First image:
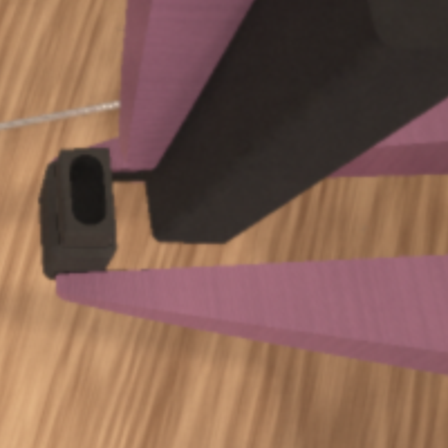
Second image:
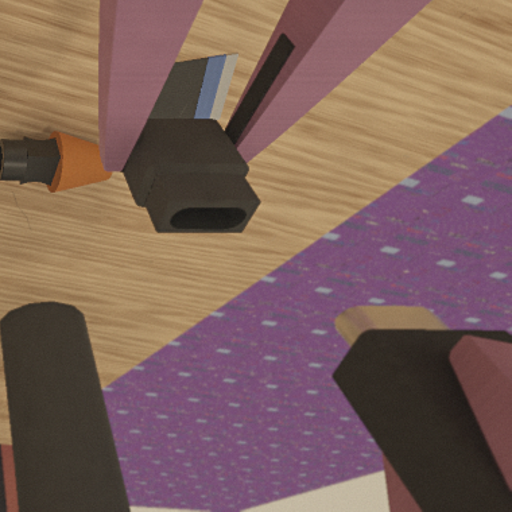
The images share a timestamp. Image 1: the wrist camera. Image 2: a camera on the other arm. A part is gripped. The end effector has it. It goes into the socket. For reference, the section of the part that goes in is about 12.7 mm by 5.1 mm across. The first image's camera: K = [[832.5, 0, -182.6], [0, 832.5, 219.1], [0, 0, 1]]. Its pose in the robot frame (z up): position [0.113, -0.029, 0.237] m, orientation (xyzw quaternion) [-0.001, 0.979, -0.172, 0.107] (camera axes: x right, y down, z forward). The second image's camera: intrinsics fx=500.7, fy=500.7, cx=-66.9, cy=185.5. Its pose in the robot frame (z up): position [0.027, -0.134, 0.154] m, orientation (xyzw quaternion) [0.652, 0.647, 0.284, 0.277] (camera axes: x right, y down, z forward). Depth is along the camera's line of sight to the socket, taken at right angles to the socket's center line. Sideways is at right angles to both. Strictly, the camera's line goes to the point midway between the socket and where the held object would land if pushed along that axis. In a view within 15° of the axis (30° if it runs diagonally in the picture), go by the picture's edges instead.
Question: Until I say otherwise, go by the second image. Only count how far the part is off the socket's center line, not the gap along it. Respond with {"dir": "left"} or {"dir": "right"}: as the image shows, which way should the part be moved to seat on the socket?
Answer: {"dir": "left"}
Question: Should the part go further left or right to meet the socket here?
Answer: left
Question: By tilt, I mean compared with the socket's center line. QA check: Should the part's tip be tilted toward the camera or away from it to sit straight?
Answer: The tip should be tilted 8° toward the camera.
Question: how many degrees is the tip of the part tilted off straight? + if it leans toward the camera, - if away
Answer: -8°
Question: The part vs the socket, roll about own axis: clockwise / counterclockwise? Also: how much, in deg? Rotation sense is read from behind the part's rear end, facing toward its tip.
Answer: counterclockwise, 1 degree
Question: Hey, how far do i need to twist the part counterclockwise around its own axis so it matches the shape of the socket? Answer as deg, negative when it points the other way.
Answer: -1
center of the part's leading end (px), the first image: (163, 200)
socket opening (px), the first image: (87, 189)
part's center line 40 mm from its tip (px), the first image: (330, 35)
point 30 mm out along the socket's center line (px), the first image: (120, 106)
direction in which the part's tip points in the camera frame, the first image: [-0.02, 0.38, 0.93]
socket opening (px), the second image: (207, 218)
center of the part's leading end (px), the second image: (381, 318)
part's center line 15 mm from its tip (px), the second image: (476, 421)
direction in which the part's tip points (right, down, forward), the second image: [0.03, -0.56, 0.83]
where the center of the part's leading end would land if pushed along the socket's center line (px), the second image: (290, 195)
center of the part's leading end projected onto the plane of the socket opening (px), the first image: (129, 255)
